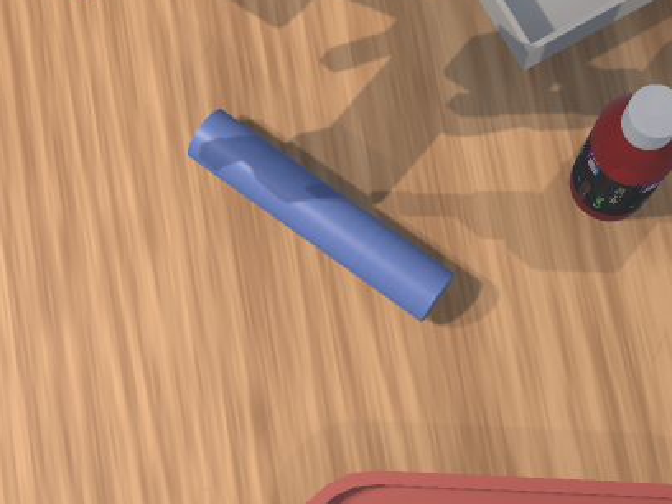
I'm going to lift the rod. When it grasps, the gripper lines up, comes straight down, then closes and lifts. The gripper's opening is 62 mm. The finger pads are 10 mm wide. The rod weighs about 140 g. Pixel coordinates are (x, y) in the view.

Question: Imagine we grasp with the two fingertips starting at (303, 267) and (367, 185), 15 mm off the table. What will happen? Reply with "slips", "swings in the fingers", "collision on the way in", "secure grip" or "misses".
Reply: secure grip
